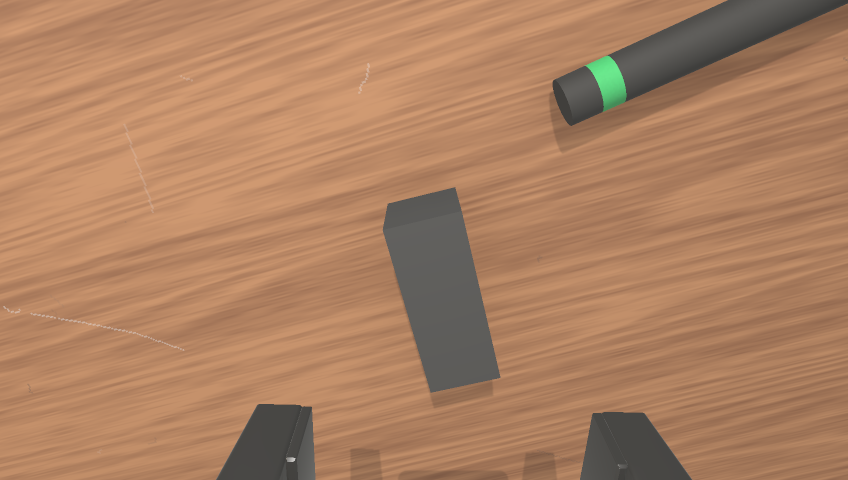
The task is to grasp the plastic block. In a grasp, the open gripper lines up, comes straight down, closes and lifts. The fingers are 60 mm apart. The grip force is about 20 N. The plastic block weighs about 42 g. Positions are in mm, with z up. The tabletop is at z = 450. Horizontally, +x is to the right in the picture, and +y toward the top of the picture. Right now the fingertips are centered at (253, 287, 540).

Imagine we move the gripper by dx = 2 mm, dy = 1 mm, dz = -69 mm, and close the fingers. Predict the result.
It's held firmly, and lifts cleanly.

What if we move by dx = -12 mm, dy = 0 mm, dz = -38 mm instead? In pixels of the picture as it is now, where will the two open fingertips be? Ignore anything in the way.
(299, 349) and (504, 354)

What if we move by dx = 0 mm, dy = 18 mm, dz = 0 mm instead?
(307, 379) and (594, 386)

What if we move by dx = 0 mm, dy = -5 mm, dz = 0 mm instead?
(316, 463) and (581, 469)

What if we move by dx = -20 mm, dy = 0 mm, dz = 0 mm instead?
(225, 446) and (496, 452)

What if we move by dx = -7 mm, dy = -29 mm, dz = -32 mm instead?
(320, 445) and (519, 449)

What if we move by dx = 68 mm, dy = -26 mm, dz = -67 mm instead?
(542, 365) and (704, 369)

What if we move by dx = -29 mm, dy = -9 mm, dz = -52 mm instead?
(257, 349) and (443, 353)
